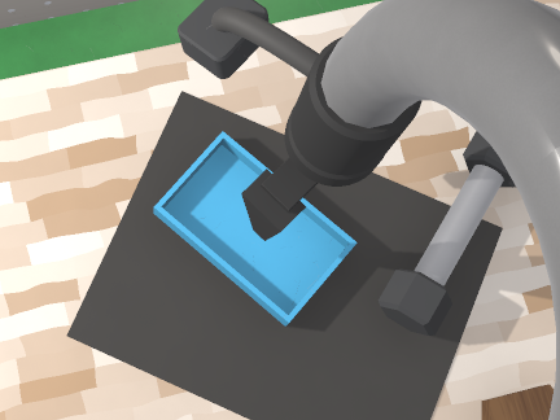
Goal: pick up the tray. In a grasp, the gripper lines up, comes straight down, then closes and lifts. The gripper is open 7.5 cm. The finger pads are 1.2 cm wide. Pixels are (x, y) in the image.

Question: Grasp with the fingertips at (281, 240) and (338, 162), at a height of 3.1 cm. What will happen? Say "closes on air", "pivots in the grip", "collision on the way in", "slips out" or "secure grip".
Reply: closes on air
